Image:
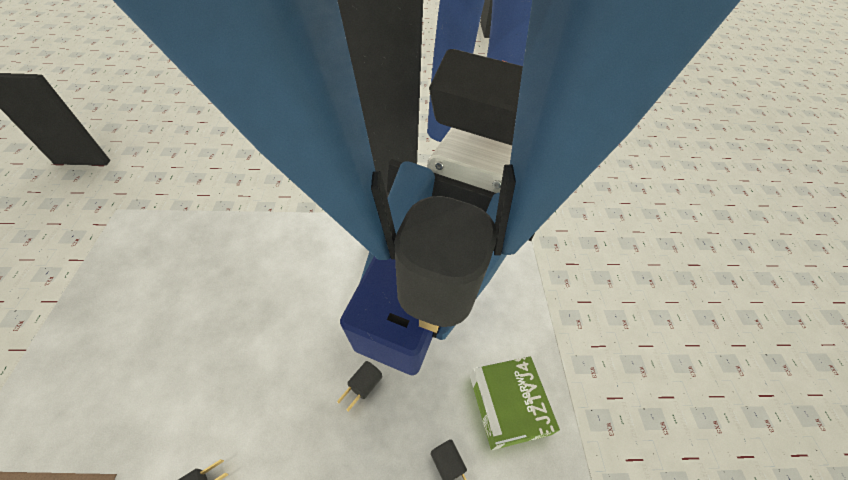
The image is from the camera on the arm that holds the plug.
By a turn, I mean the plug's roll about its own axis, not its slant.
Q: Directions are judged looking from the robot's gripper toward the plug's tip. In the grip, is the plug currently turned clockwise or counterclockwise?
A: Clockwise

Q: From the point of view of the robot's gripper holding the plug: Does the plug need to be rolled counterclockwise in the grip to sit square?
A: Yes

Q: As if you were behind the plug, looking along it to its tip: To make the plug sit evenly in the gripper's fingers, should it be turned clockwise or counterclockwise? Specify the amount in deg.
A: Counterclockwise, 21°
